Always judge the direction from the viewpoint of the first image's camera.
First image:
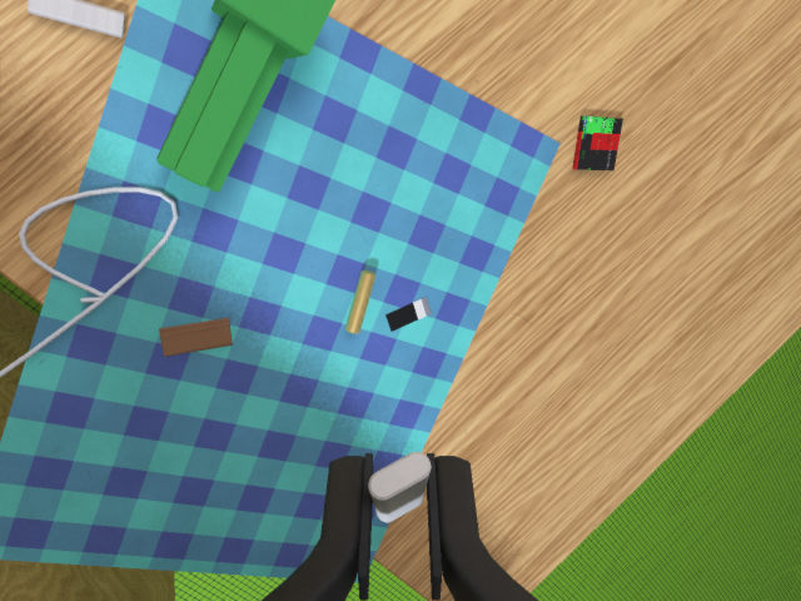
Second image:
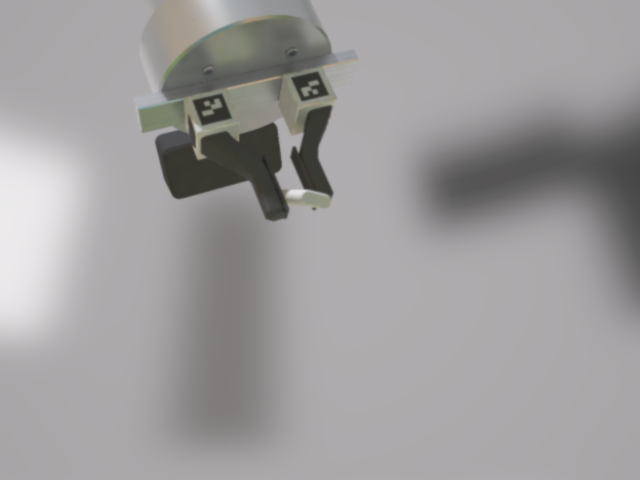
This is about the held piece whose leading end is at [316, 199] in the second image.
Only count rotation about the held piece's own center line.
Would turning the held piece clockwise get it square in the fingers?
yes

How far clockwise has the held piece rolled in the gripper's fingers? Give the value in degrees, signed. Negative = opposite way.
-29
